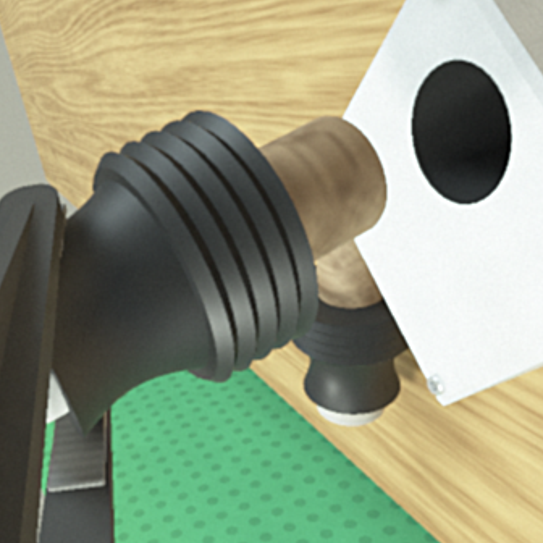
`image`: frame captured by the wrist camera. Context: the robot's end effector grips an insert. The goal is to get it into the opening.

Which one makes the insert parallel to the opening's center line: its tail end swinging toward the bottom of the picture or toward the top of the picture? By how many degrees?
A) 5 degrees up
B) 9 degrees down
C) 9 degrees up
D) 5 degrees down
C
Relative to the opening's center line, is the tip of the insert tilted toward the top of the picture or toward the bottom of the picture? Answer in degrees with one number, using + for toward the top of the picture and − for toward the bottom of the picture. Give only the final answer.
9
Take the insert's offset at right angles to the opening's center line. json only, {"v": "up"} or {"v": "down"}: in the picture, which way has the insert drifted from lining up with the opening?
{"v": "down"}
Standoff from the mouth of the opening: 25.3 mm
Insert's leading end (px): [345, 173]
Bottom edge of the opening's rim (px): [470, 203]
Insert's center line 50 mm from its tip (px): [139, 284]
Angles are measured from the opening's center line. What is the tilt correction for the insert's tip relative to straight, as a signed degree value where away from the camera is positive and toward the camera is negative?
-4°
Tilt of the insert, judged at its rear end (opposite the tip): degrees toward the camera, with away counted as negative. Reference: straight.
4°
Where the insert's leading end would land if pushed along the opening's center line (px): [448, 141]
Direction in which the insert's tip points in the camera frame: [0.85, -0.48, 0.21]
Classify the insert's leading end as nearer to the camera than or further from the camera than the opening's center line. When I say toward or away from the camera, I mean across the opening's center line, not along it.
Further
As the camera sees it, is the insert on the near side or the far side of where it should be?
the far side
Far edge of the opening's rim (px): [414, 149]
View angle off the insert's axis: 56 degrees
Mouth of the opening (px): [456, 135]
